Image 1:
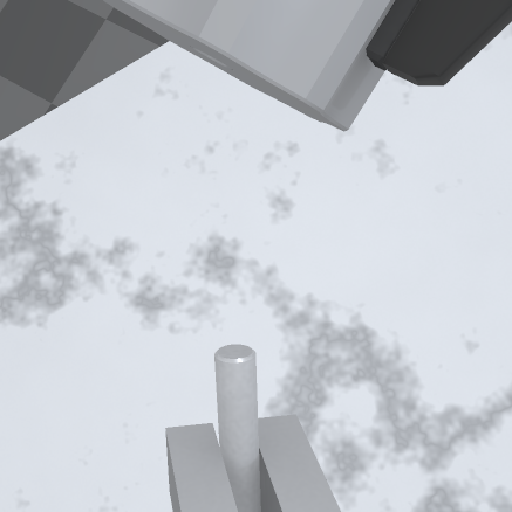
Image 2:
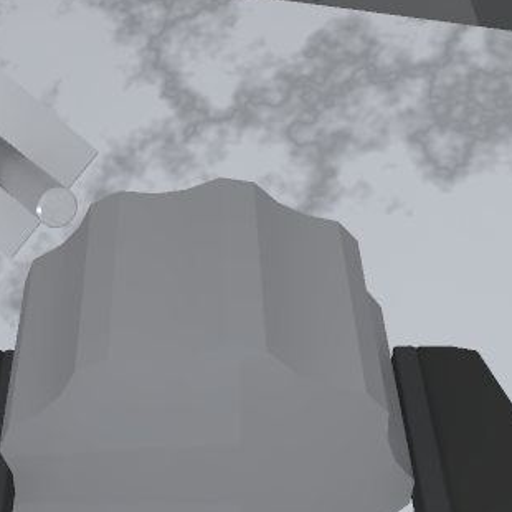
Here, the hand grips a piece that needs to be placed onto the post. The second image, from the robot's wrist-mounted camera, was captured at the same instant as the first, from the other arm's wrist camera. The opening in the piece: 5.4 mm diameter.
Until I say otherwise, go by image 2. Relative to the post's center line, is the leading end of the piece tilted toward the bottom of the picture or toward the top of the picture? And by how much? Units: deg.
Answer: 22° up
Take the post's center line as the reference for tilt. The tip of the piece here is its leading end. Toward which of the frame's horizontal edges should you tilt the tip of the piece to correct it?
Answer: Toward the bottom edge
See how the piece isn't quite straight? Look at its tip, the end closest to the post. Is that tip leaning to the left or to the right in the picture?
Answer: Right
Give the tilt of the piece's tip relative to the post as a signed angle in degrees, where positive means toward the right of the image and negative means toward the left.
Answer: +24°
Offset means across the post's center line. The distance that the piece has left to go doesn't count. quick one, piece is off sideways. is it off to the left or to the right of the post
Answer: to the right
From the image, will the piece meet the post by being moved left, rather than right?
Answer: Yes
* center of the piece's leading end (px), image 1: [212, 58]
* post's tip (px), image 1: [234, 351]
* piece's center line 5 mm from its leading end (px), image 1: [236, 14]
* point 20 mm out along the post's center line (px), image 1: [227, 192]
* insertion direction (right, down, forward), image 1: [0.10, 0.93, 0.35]
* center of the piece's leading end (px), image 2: [199, 314]
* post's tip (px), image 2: [58, 208]
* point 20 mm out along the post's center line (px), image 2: [124, 263]
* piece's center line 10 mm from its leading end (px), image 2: [200, 396]
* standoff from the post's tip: 35 mm
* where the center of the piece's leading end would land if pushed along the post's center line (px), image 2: [68, 208]
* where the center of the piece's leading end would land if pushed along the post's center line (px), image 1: [226, 348]
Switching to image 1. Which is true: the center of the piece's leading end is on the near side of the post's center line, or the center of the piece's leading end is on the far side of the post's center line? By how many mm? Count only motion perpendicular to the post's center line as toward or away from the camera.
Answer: 1 mm to the far side
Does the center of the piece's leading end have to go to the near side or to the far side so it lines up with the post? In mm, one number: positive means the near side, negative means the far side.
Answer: 1
